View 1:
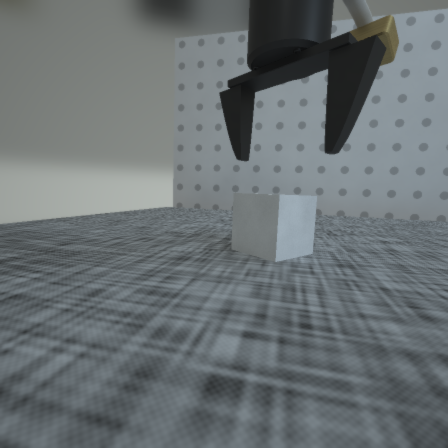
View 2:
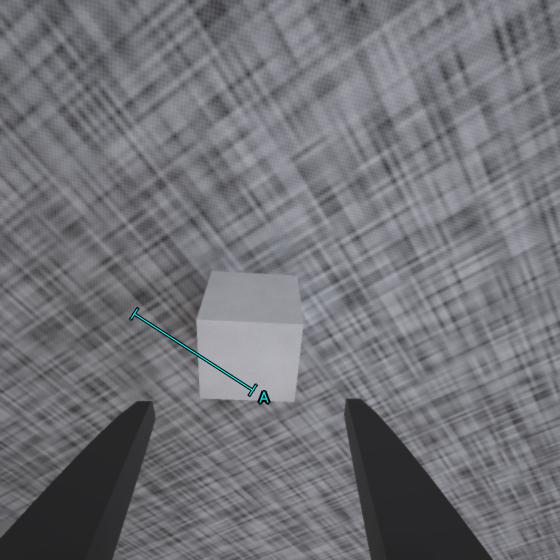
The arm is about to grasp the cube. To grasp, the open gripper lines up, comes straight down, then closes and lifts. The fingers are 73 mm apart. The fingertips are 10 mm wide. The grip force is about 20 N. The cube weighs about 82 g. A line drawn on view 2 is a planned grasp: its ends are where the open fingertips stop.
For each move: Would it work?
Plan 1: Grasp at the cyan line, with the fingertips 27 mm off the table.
No.
